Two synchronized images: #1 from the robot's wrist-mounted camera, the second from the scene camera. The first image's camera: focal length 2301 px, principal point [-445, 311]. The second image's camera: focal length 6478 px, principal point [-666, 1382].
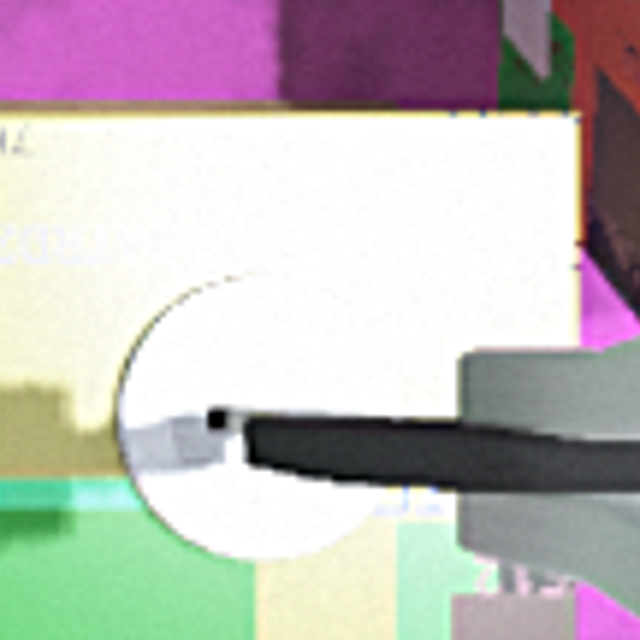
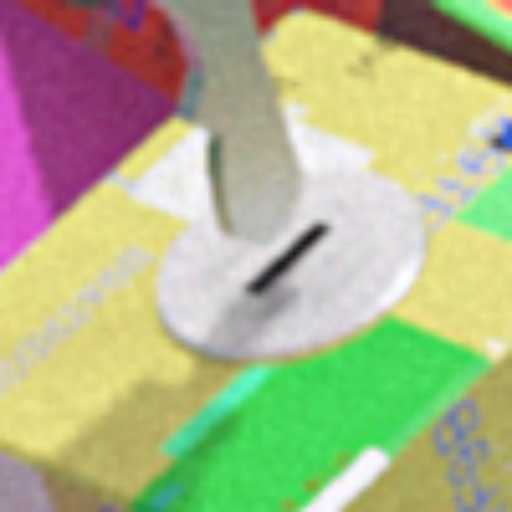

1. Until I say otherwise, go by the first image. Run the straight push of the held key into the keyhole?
No. Move the held key 0.8 mm farther from the camera. Then push it straight in.
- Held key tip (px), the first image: [267, 418]
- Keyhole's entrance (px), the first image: [264, 417]
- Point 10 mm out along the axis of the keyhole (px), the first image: [306, 423]
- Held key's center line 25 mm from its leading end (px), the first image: [385, 433]
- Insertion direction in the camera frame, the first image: [-0.01, 0.00, 1.00]
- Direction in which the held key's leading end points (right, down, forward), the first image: [-0.01, 0.00, 1.00]
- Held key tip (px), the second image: [270, 234]
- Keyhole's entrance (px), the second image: [288, 258]
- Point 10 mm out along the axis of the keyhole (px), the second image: [257, 167]
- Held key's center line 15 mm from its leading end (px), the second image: [222, 95]
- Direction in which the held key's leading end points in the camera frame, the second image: [0.36, 0.63, 0.69]
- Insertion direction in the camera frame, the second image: [0.36, 0.63, 0.69]
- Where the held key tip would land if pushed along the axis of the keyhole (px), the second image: [280, 264]
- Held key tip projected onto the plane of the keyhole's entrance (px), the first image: [254, 416]
